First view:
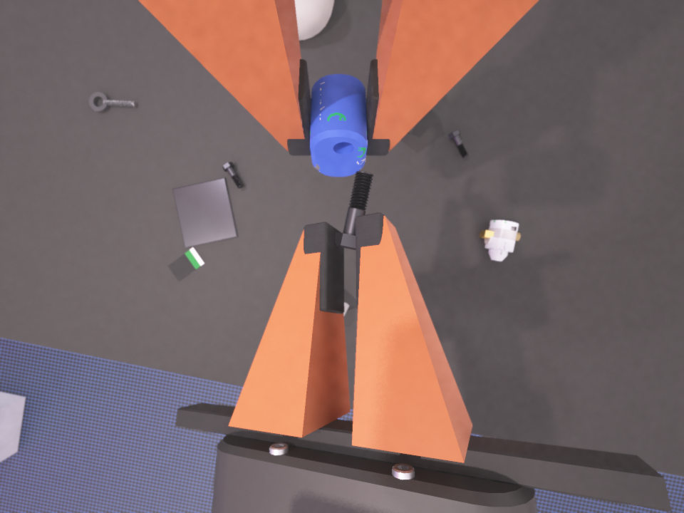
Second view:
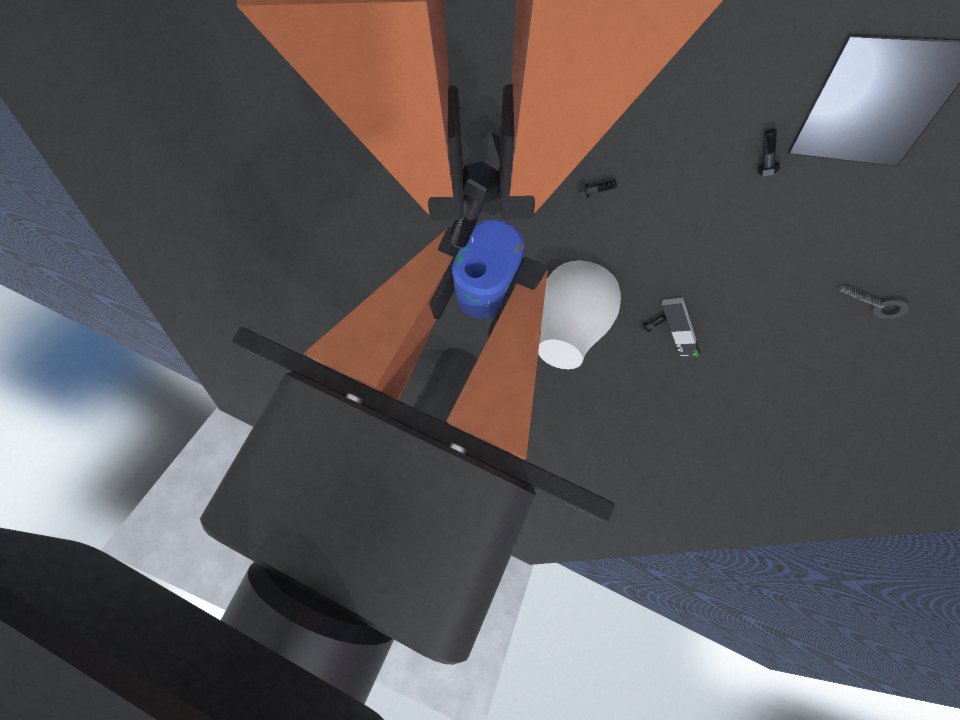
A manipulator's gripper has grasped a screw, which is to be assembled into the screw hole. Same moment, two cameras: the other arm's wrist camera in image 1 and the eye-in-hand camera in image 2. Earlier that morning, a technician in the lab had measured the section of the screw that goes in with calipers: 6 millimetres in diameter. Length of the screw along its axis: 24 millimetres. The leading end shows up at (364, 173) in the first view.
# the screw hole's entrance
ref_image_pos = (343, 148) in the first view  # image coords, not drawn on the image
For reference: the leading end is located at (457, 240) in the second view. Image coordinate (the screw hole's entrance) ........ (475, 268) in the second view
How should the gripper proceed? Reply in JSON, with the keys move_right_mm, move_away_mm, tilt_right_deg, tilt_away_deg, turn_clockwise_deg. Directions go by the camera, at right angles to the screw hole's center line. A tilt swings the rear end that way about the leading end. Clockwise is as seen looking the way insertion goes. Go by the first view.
{"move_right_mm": -6.6, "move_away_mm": -2.9, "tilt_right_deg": 13, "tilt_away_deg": -18, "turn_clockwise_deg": 0}
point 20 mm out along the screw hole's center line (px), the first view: (344, 207)
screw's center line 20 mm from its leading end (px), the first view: (351, 234)
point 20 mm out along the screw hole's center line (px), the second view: (473, 231)
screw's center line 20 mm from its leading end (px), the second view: (478, 188)
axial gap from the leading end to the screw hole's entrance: 7.3 mm
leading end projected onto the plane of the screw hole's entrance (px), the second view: (459, 253)
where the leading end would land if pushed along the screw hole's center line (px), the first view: (364, 153)
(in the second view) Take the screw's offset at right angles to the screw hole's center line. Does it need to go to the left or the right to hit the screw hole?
right
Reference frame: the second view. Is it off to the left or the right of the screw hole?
left
